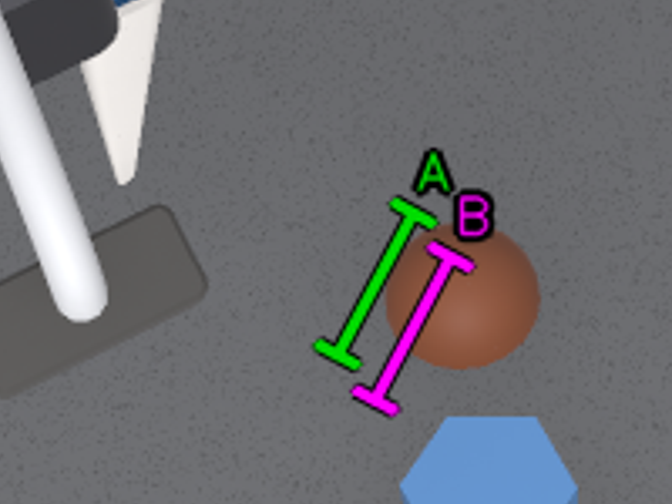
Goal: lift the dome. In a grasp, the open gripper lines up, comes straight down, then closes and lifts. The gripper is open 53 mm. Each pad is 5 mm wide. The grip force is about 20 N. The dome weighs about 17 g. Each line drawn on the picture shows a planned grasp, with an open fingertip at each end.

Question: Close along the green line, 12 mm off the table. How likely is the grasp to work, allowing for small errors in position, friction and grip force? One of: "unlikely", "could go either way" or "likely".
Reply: unlikely
